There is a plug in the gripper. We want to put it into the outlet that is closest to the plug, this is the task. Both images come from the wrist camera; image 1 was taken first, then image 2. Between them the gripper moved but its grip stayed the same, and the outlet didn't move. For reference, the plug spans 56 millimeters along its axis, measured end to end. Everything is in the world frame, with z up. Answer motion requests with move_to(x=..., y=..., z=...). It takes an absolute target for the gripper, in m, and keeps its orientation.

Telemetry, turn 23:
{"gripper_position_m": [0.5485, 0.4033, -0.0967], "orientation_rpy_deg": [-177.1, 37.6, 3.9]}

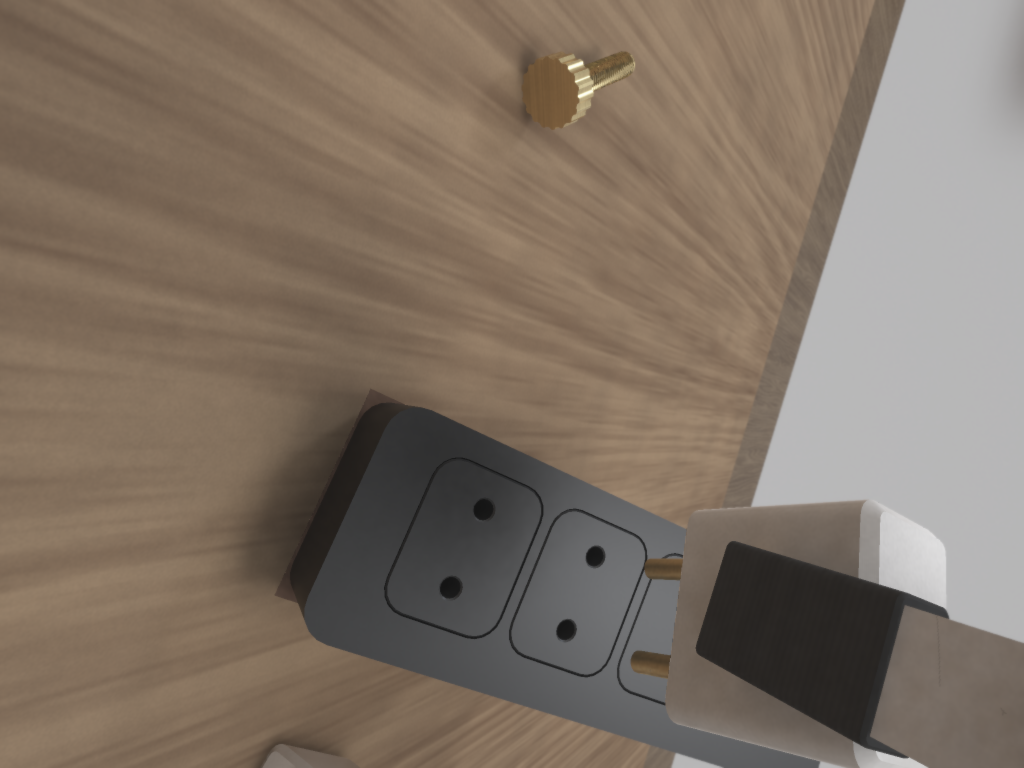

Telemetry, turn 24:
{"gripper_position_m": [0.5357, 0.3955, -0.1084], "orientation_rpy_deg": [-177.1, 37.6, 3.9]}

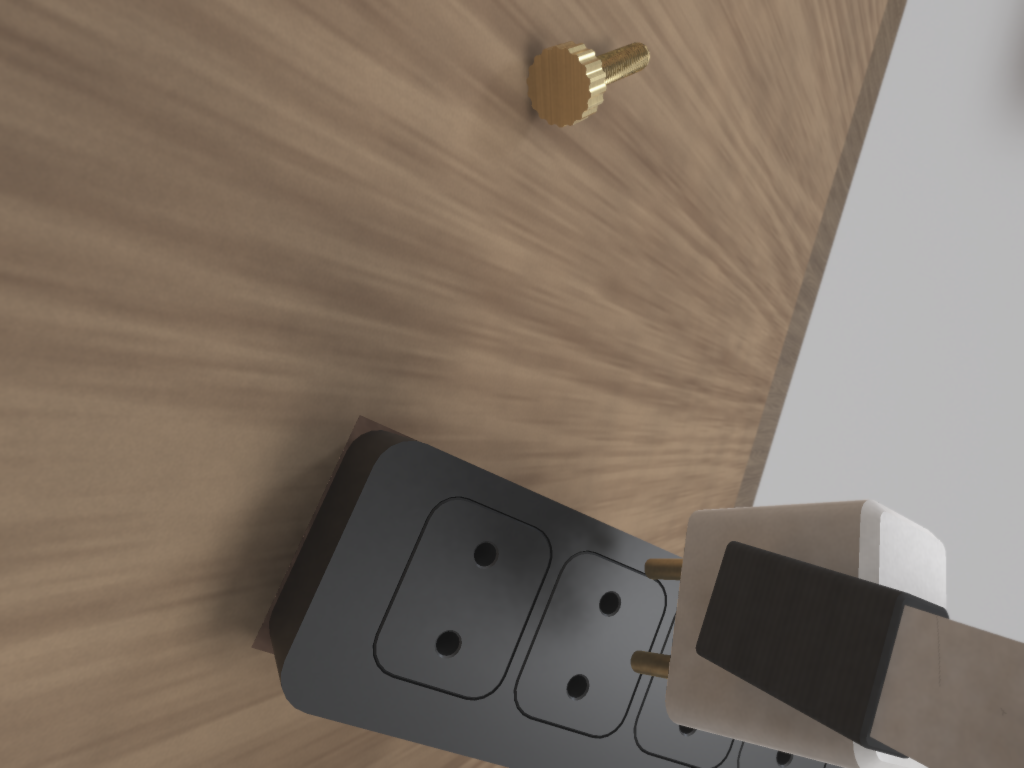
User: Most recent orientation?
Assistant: [-177.1, 37.6, 3.9]
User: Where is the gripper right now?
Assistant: [0.5357, 0.3955, -0.1084]
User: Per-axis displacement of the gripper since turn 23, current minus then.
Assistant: [-0.0128, -0.0078, -0.0117]
